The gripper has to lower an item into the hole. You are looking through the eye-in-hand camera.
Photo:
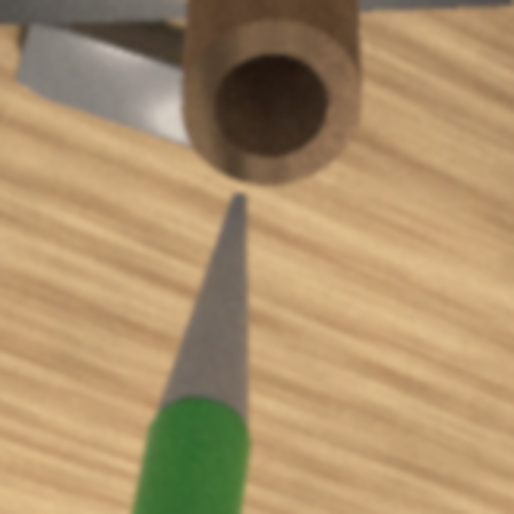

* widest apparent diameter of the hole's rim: 116 px
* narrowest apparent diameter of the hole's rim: 104 px
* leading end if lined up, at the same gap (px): (271, 108)
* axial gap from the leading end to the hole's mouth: 0.3 mm
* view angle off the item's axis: 32°
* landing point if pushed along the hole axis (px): (239, 198)
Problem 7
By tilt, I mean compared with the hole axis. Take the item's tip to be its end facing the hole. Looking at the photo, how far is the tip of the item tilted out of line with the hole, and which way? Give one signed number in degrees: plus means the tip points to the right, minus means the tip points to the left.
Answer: 5°
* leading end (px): (239, 199)
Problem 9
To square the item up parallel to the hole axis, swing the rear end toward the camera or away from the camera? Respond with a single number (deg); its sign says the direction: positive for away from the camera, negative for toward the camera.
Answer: 4
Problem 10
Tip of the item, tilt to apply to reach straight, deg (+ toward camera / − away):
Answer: 4°
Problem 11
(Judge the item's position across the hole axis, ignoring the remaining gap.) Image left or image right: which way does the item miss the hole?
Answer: Image left
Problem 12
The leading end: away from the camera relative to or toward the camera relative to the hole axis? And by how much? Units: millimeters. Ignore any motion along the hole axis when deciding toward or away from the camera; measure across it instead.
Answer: away, 11.4 mm
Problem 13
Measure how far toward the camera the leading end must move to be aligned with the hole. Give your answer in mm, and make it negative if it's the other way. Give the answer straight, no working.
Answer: 11.4
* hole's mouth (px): (271, 107)
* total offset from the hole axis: 11.9 mm
